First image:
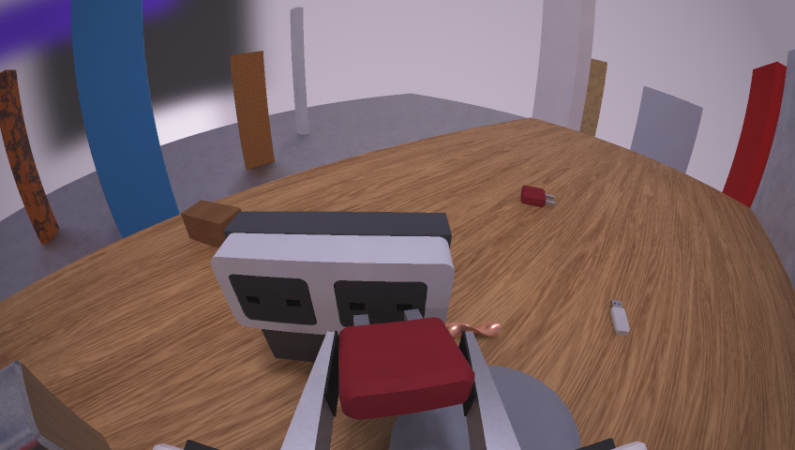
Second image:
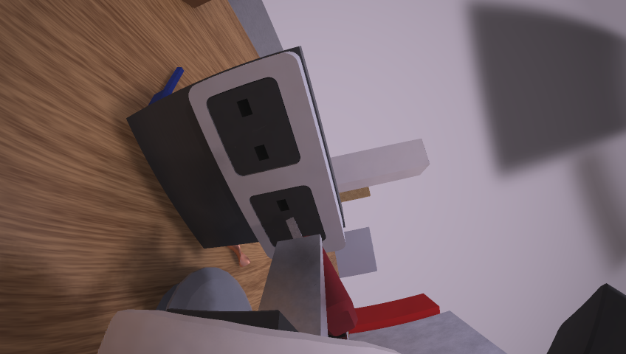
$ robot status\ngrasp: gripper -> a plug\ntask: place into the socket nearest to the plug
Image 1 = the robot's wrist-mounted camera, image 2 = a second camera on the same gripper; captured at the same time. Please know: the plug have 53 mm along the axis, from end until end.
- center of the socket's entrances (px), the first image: (380, 307)
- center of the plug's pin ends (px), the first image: (386, 315)
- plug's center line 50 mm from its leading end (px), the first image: (409, 395)
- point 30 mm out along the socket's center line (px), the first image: (378, 361)
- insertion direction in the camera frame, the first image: [0.00, -0.53, 0.85]
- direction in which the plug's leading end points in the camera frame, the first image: [-0.17, -0.21, 0.96]
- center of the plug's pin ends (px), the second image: (297, 234)
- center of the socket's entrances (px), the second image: (289, 220)
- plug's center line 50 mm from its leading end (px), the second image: (337, 320)
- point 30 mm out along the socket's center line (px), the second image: (284, 264)
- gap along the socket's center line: 8.8 mm
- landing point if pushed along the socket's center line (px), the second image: (298, 222)
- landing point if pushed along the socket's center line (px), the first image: (386, 301)
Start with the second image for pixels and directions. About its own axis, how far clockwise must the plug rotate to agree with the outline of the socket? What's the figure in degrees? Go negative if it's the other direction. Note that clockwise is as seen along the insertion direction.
1
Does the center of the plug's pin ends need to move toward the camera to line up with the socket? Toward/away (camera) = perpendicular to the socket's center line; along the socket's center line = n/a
yes
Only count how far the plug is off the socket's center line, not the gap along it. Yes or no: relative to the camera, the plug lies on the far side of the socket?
Yes
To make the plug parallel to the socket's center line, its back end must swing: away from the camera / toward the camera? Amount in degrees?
toward, 2°
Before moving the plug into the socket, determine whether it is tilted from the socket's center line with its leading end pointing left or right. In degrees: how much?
left, 22°
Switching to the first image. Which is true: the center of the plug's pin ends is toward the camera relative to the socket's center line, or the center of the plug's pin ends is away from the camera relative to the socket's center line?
toward
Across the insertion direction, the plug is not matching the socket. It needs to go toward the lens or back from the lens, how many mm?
Back from the lens, 4.3 mm.
